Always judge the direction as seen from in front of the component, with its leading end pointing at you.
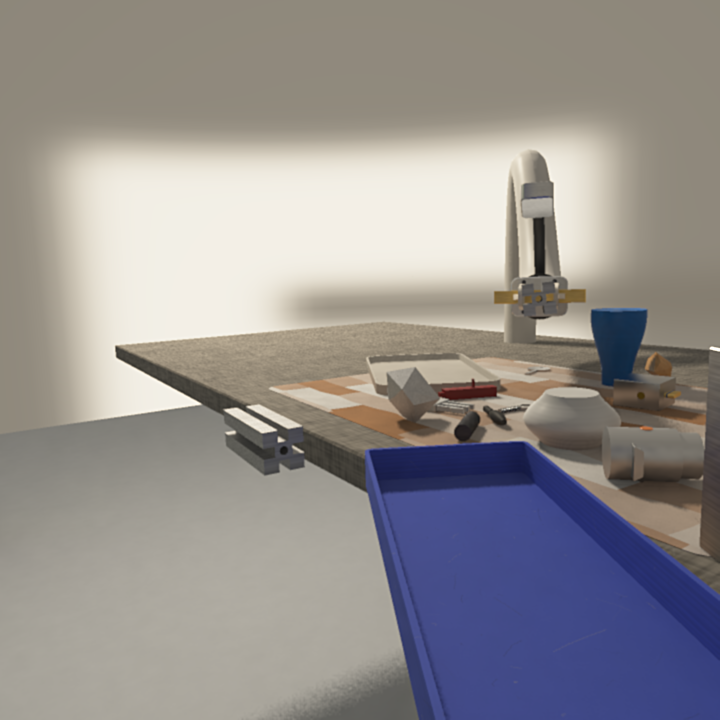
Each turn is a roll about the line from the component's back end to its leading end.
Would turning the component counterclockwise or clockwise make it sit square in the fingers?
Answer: clockwise
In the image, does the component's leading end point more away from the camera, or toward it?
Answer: toward
